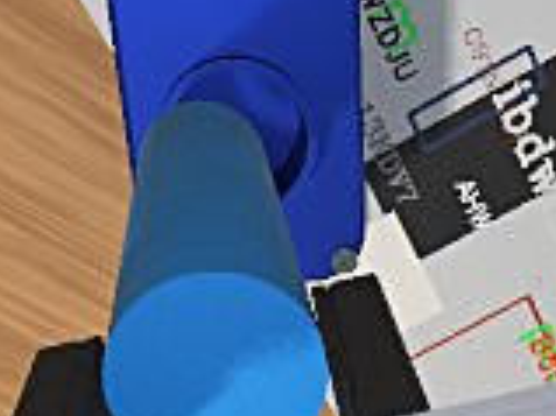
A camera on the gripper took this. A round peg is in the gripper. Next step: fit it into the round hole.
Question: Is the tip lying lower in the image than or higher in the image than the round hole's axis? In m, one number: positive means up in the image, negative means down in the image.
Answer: -0.002
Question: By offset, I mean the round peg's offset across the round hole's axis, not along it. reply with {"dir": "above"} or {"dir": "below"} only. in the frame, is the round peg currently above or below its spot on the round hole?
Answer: {"dir": "below"}
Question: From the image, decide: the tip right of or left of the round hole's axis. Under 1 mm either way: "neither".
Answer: Left
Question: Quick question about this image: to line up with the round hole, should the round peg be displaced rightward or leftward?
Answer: It should be displaced rightward.
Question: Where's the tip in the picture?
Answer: [203, 165]
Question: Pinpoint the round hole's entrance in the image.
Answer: [237, 143]
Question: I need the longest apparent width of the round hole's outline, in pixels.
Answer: 144
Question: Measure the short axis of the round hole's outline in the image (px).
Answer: 139
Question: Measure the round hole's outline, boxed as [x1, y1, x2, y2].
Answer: [166, 69, 307, 212]
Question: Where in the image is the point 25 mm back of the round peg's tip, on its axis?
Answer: [205, 198]
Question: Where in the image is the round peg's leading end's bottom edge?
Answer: [207, 227]
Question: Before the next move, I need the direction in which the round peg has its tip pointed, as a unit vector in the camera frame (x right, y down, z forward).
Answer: [-0.14, -0.47, 0.87]
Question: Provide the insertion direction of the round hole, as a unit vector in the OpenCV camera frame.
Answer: [-0.12, -0.48, 0.87]
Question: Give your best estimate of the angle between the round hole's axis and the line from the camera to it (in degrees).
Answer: 12
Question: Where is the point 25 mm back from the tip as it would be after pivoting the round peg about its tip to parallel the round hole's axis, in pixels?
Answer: [203, 198]
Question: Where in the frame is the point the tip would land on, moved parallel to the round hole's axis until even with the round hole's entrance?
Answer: [203, 152]
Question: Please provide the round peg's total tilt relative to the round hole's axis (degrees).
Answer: 1
